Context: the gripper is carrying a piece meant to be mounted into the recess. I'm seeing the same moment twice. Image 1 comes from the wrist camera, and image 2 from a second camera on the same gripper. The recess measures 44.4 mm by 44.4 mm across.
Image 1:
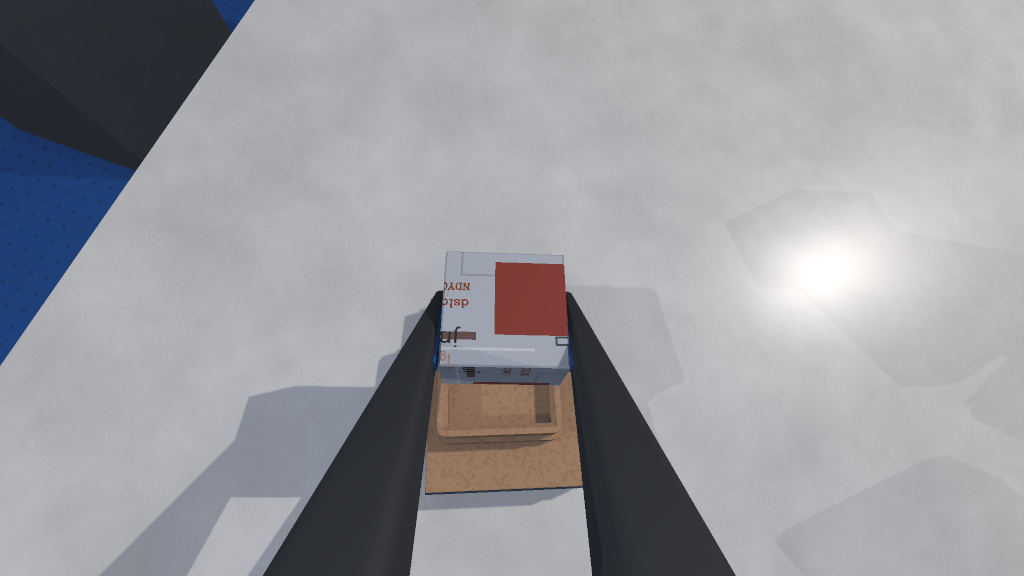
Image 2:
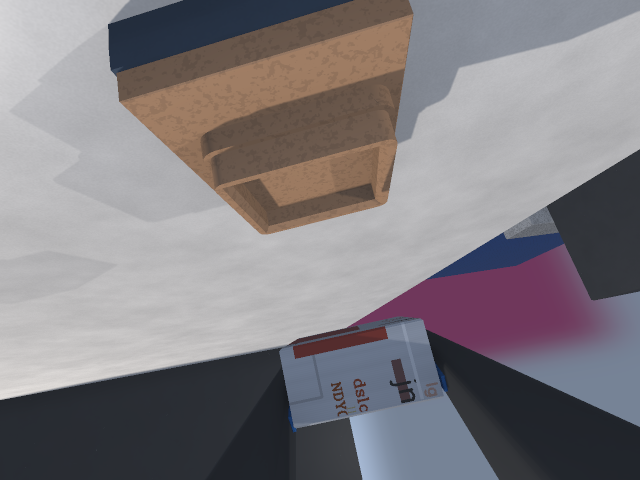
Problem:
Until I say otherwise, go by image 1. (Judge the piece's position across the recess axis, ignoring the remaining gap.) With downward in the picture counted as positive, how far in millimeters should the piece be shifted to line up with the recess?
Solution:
+4.9 mm

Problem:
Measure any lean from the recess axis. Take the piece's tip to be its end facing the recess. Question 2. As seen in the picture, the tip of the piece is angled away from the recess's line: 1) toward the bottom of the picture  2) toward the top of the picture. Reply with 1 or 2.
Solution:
1

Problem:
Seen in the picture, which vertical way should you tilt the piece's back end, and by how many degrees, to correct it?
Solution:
Down, 4°

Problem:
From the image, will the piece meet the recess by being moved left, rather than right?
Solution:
No

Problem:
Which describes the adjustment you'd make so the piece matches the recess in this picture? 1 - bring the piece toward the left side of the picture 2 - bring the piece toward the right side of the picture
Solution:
2

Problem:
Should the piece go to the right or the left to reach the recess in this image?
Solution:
The right

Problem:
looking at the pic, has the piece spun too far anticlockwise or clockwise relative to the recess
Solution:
clockwise
